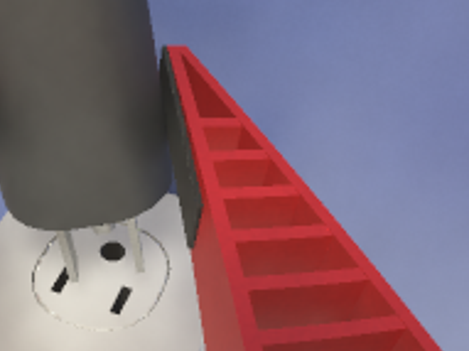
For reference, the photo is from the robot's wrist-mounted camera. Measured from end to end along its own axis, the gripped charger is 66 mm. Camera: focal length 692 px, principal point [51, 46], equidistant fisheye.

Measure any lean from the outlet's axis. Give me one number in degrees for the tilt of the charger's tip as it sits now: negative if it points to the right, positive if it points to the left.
-10.6°

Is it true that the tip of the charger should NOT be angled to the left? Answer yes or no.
no

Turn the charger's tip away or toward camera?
away

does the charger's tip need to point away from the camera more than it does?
yes

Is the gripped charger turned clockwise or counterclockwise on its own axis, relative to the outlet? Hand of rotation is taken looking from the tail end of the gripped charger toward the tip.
counterclockwise

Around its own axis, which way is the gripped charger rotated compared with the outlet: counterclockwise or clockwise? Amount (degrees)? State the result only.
counterclockwise, 26.1°

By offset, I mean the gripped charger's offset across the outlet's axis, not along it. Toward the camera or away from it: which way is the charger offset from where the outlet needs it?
Away

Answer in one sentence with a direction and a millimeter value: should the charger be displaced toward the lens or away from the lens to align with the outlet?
It should be displaced 1.1 mm toward the lens.
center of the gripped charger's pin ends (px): [105, 248]
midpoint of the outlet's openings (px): [101, 271]
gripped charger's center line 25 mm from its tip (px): [82, 151]
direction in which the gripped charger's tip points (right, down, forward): [0.21, 0.86, 0.47]
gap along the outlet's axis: 6.1 mm
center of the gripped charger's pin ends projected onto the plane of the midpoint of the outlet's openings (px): [104, 267]
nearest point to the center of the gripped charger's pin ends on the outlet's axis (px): [102, 252]
